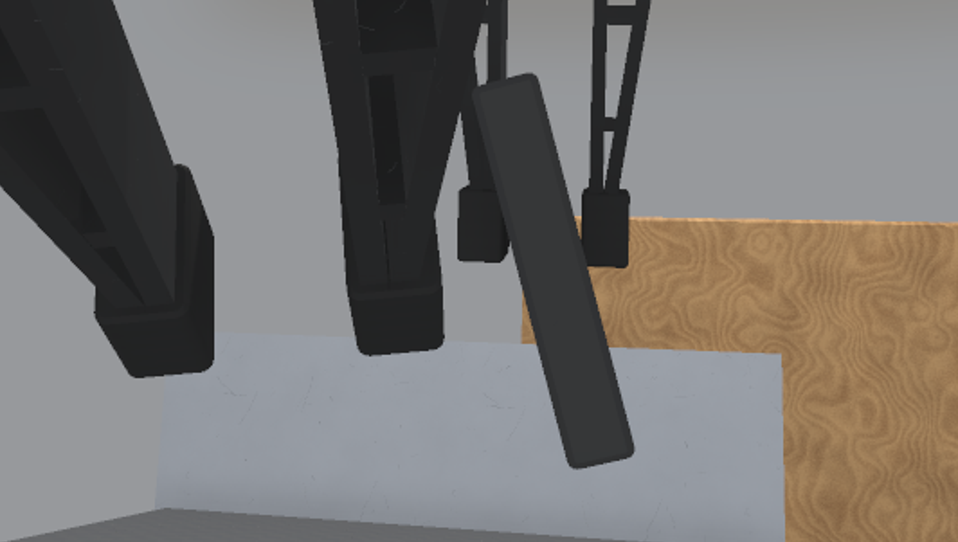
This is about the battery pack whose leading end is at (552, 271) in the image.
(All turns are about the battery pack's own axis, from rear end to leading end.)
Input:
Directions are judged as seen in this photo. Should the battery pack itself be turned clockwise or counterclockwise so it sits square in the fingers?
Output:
clockwise
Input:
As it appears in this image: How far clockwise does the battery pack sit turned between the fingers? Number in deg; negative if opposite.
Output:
-16
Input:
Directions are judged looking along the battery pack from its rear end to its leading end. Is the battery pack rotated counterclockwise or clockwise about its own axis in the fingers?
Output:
clockwise
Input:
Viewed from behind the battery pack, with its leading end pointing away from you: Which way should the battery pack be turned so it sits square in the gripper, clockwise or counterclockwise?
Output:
counterclockwise
